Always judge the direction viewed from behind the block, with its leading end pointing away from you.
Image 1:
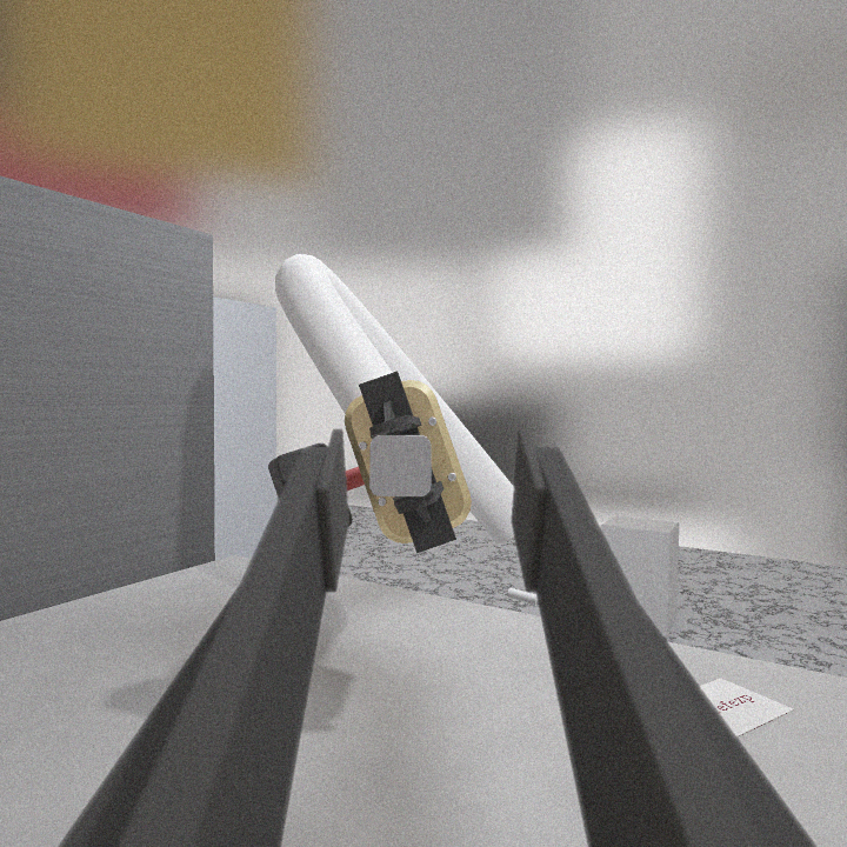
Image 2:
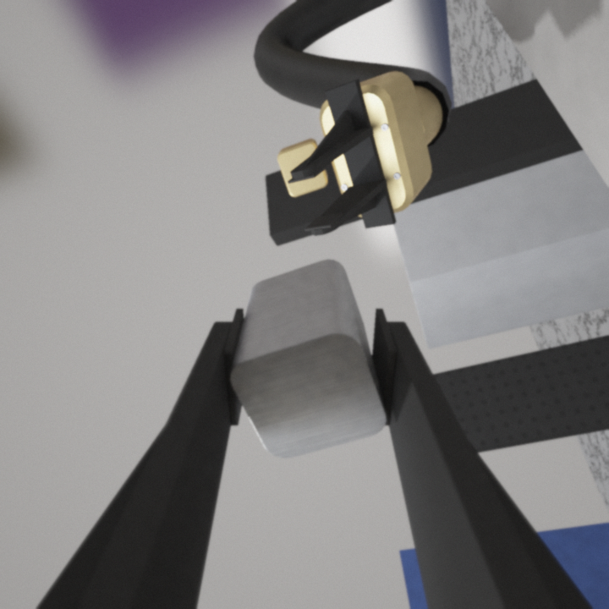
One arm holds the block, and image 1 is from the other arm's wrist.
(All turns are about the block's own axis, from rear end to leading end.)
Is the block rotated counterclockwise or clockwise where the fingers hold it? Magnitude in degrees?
counterclockwise, 20°

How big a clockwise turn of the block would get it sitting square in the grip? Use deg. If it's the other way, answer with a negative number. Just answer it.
+20
